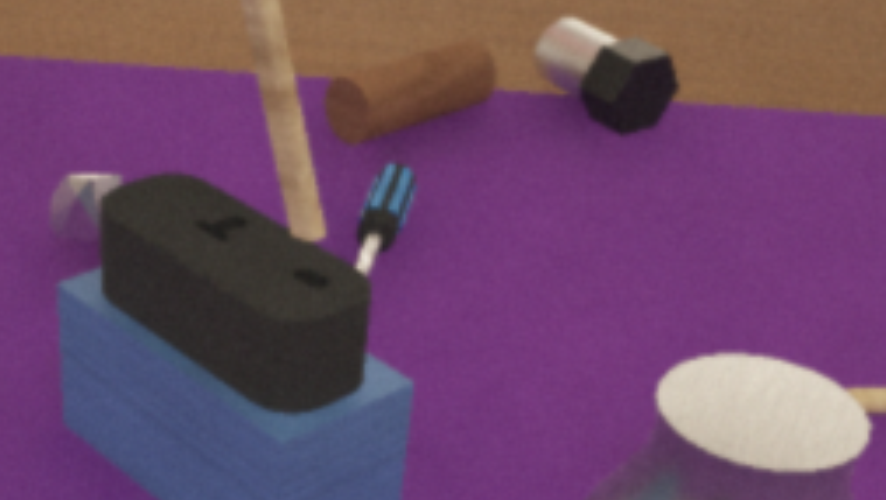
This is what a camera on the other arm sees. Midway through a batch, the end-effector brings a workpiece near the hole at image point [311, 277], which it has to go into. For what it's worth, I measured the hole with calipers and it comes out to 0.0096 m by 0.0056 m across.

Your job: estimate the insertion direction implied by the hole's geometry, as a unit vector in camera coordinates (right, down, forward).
[-0.01, 0.81, 0.59]
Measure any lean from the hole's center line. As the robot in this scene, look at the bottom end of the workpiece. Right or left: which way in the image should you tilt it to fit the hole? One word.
left
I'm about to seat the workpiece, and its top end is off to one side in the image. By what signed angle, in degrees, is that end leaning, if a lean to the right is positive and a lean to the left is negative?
-14.1°
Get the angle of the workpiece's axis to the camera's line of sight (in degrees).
65.8°
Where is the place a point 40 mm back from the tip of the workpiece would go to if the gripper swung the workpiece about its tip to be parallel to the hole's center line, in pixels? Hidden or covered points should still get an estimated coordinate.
(320, 46)
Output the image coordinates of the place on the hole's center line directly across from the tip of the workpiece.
(316, 204)
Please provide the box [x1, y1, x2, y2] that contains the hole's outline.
[292, 267, 330, 287]
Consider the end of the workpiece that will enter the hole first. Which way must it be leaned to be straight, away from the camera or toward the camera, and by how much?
Away from the camera, 3.0°
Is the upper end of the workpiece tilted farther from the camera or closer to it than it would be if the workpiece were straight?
farther
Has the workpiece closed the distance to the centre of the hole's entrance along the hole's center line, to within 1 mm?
no
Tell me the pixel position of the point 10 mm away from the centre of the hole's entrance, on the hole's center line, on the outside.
(314, 236)
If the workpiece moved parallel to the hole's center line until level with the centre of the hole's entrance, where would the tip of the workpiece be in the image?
(303, 307)
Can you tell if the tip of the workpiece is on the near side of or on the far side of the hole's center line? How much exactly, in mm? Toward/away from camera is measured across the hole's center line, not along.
near side, 13.1 mm
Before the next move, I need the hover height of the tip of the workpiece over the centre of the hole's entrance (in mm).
17.6 mm
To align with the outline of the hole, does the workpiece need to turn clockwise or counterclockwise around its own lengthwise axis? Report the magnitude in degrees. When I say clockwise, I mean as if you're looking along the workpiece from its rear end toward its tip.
Hard to tell from this view: probably between 14.0° clockwise and 26.0° counterclockwise. I'd look again from closer, or from another side.
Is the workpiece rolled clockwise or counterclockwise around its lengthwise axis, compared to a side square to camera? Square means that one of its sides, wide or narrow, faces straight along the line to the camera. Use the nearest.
counterclockwise
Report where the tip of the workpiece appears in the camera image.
(308, 233)
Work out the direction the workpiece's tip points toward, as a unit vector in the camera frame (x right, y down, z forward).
[0.23, 0.83, 0.51]
